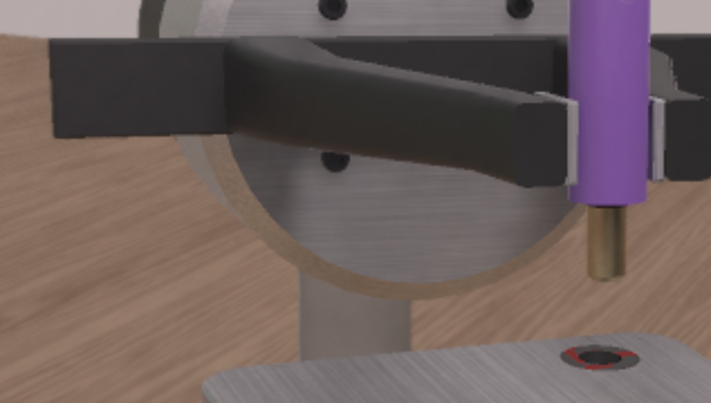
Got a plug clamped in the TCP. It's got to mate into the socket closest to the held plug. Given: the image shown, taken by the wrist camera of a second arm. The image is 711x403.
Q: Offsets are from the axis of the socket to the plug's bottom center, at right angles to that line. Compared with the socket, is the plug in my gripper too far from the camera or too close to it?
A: It's too far from the camera.
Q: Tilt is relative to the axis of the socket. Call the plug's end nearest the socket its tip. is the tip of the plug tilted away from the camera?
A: no
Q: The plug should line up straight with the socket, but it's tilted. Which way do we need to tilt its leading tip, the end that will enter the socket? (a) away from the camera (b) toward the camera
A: a
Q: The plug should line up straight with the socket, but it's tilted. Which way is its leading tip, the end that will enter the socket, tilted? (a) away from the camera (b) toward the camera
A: b
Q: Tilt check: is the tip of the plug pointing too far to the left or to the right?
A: right
